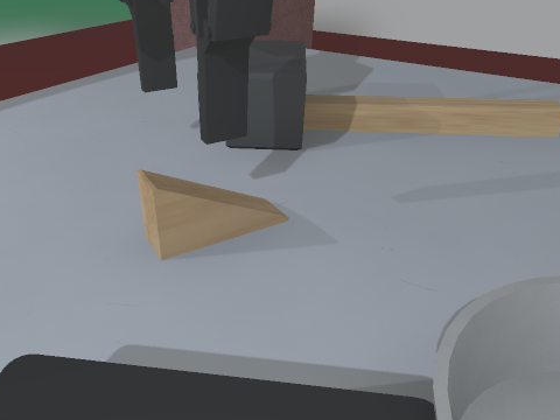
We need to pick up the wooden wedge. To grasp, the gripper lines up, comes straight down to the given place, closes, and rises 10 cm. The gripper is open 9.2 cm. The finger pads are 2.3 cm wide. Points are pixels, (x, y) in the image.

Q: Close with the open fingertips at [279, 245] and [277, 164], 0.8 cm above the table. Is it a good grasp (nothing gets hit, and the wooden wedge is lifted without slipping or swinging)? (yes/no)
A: no
